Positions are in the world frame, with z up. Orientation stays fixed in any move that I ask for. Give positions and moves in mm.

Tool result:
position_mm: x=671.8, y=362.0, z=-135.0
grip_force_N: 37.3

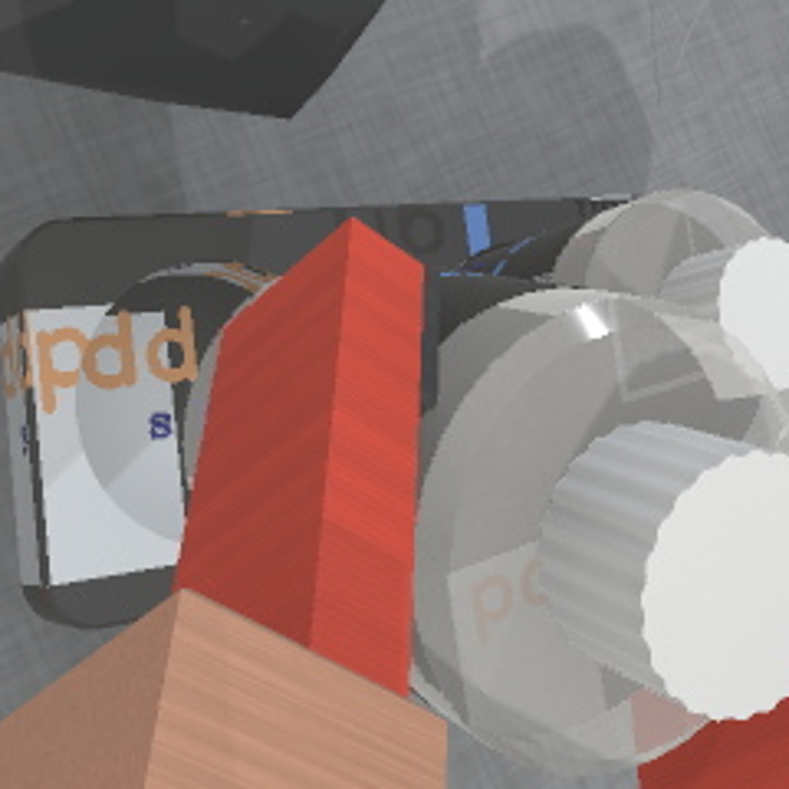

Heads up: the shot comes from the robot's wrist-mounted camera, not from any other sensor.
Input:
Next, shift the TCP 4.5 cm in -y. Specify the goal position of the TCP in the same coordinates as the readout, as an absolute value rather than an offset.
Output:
x=671.8, y=317.0, z=-135.0
